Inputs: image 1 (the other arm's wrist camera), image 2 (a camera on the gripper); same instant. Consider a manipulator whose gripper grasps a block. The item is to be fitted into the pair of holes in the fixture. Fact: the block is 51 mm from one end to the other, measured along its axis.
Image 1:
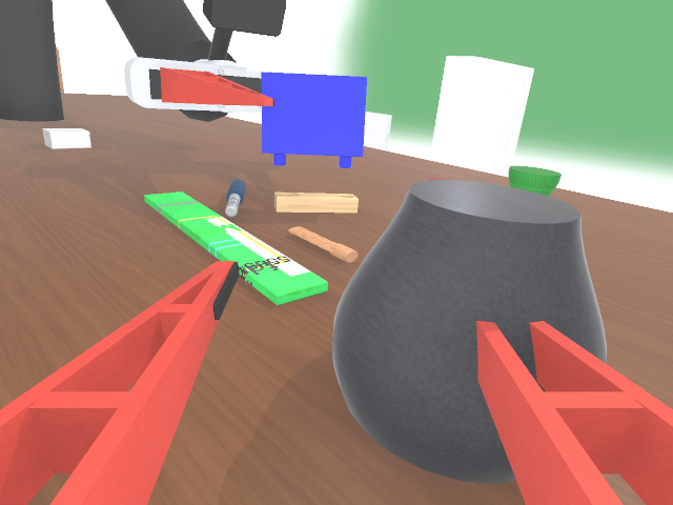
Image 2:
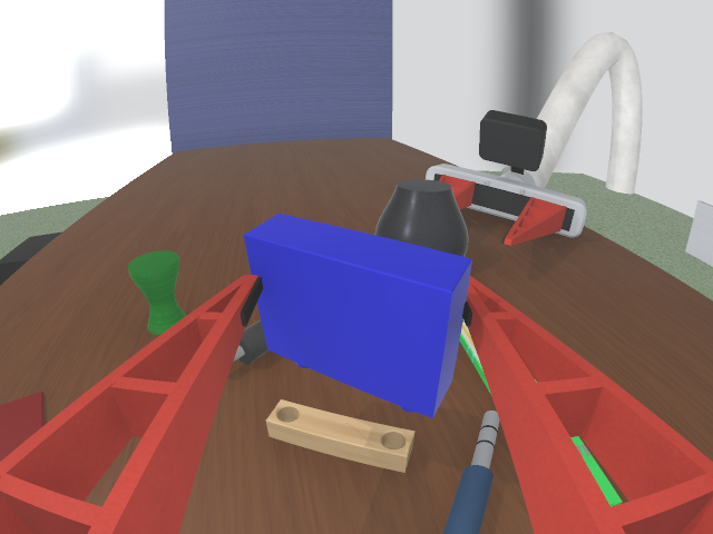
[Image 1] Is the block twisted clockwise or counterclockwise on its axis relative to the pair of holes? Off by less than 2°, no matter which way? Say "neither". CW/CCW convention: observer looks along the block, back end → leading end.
clockwise
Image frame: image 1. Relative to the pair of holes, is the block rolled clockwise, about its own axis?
yes
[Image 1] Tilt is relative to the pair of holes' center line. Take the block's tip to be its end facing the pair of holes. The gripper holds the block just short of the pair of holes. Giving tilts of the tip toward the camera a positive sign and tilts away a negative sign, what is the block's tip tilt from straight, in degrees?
+7°
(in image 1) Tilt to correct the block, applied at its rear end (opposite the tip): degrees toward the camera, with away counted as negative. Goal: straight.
7°
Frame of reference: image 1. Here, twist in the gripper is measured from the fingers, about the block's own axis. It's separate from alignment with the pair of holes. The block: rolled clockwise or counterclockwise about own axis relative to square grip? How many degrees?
clockwise, 30°
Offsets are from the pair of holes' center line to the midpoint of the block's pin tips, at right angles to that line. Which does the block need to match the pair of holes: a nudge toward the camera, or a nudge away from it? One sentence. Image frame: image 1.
It needs a nudge away from the camera.
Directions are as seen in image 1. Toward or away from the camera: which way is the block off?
Toward the camera
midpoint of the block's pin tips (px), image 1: (312, 166)
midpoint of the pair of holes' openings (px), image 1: (316, 195)
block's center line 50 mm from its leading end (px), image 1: (314, 77)
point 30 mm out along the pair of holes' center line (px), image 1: (320, 146)
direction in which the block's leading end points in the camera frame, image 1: [-0.04, 0.97, 0.25]
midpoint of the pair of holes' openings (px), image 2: (338, 426)
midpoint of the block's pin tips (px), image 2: (355, 382)
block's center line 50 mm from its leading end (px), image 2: (349, 247)
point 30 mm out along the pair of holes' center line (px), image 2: (335, 360)
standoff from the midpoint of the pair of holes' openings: 18.7 mm
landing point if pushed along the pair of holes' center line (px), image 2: (356, 421)
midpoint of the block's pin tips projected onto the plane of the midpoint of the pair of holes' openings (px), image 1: (310, 197)
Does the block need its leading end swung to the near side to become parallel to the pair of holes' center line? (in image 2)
yes
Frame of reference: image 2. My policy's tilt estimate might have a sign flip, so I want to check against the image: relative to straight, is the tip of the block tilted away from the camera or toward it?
The tip is tilted away from the camera.
